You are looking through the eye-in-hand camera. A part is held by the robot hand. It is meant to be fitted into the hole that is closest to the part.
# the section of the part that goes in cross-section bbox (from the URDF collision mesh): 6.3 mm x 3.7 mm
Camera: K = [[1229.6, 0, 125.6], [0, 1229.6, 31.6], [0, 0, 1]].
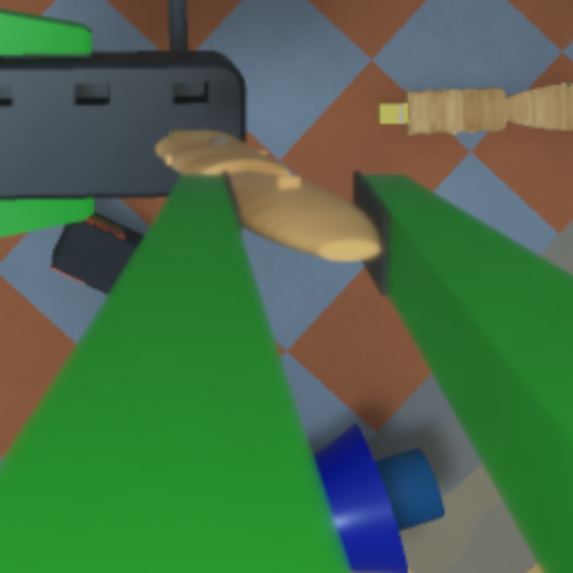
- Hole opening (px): [190, 92]
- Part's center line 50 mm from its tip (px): [262, 191]

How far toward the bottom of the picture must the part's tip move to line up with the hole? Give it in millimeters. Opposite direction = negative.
-4.0

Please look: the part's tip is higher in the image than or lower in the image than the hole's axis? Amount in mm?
Lower, 4.0 mm
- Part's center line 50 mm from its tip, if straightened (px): [221, 218]

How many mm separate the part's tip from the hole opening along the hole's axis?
Can't tell exactly when looking along the axis: about 7 to 32 mm. A side view would settle it.
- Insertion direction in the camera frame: [-0.04, -0.12, 0.99]
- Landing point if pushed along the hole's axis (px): [176, 113]

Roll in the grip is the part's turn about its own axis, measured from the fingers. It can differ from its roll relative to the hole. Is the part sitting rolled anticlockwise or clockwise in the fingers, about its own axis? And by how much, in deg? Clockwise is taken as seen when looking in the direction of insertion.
0 degrees

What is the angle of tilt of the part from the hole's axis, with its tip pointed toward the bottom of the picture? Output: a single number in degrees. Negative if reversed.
4

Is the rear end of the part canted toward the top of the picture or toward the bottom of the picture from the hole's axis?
Up
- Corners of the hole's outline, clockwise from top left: [172, 82], [208, 81], [208, 103], [172, 103]

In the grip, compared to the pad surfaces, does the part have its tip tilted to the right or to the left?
Left
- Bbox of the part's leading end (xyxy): [170, 129, 206, 151]

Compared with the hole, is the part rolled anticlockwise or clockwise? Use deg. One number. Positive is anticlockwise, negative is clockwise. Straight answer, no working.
0
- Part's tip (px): [188, 140]
